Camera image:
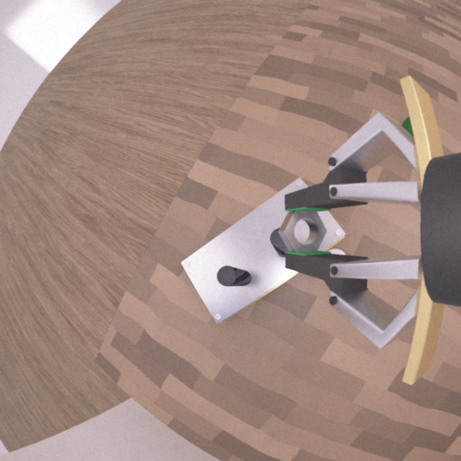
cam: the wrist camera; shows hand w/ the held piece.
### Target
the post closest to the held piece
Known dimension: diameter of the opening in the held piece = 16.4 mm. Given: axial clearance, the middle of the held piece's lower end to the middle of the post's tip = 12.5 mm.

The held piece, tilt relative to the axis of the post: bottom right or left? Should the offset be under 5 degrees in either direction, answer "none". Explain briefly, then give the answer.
Bottom at [298, 231]
10 mm back along its center line: [304, 231]
If it were straight, that would be at [298, 228]
The difference has a component of 5.3 px right
At about 1.56 px/mm, that's 5.3 / 1.56 = 3.4 mm
Its tail end leans asin(3.4 / 10) = 20° that way, so its bottom points left
Final answer: Left
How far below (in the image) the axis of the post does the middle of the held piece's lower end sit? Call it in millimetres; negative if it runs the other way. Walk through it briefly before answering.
Bottom at [298, 231], post at [280, 237]
Gap along the axis ≈ 12.5 mm
Pushed straight on, it lands at [298, 235]
Its miss has a component of 1.9 px toward the top of the picture
Scale that way ≈ 1.35 px/mm
Offset = 1.9 / 1.35 = 1.4 mm
Final answer: -1.4
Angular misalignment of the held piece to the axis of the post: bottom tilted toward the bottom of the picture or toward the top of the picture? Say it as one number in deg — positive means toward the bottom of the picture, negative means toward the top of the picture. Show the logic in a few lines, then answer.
Bottom at [298, 231]
10 mm back along its center line: [304, 231]
If it were straight, that would be at [298, 228]
The difference has a component of 3.3 px toward the bottom of the picture
At about 1.54 px/mm, that's 3.3 / 1.54 = 2.1 mm
Its tail end leans asin(2.1 / 10) = 12° that way, so its bottom points toward the top of the picture
Final answer: -12
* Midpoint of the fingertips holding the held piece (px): [298, 231]
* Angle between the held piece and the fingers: 17 degrees
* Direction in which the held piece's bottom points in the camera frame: [-0.09, 0.01, 1.00]
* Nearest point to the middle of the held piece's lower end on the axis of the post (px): [279, 234]
